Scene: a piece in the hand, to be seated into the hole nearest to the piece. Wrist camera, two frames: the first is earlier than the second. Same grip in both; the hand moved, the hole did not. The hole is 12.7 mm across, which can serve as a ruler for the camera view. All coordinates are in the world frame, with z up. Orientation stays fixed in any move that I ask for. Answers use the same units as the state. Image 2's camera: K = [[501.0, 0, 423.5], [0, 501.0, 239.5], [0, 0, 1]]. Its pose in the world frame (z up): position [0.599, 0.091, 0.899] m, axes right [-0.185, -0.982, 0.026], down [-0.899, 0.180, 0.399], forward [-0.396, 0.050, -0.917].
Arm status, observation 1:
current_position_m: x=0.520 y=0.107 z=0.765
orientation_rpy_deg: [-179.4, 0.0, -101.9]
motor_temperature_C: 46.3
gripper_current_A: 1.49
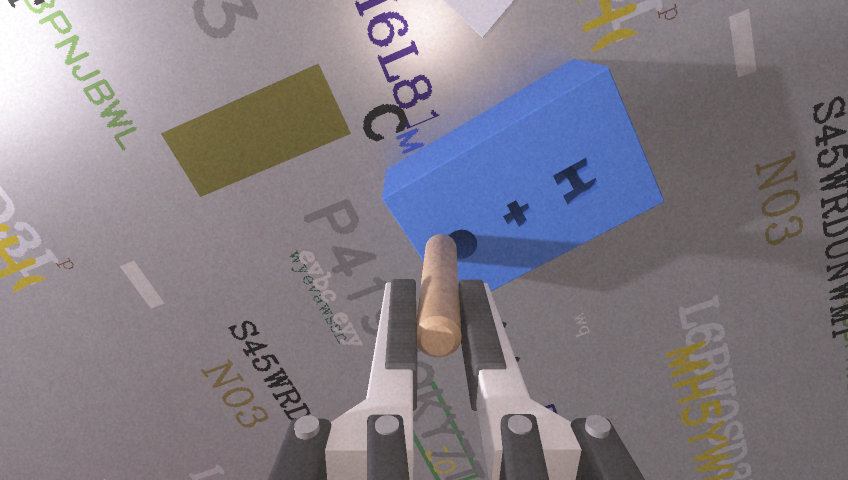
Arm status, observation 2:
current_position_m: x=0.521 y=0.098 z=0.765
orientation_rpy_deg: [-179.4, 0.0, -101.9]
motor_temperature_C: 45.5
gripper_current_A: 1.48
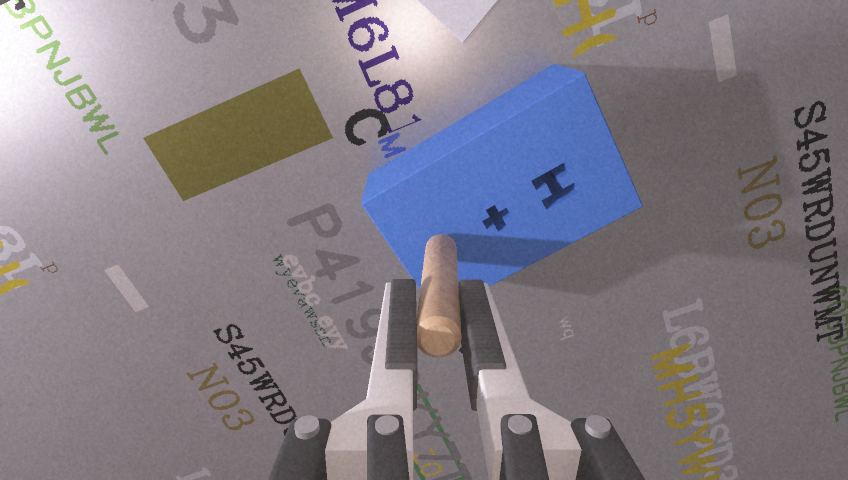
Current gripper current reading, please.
1.48 A
